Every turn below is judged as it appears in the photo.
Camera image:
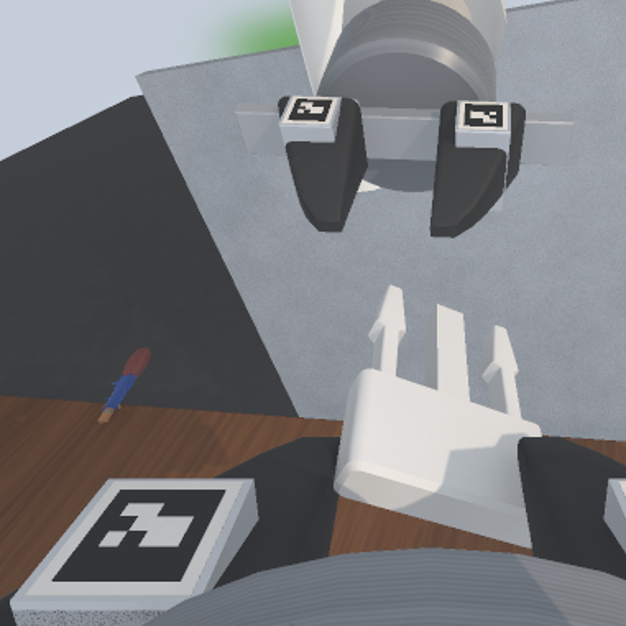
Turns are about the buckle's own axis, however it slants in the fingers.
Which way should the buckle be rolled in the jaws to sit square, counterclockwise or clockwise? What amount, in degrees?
26° counterclockwise
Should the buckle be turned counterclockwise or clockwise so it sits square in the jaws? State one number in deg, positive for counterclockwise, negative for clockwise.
26
